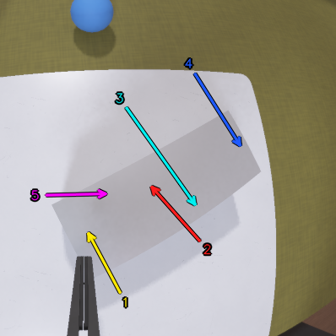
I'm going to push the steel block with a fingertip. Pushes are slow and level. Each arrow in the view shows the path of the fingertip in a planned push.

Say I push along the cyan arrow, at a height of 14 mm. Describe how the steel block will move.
It slides, and turns clockwise by about 40° (seen from above).
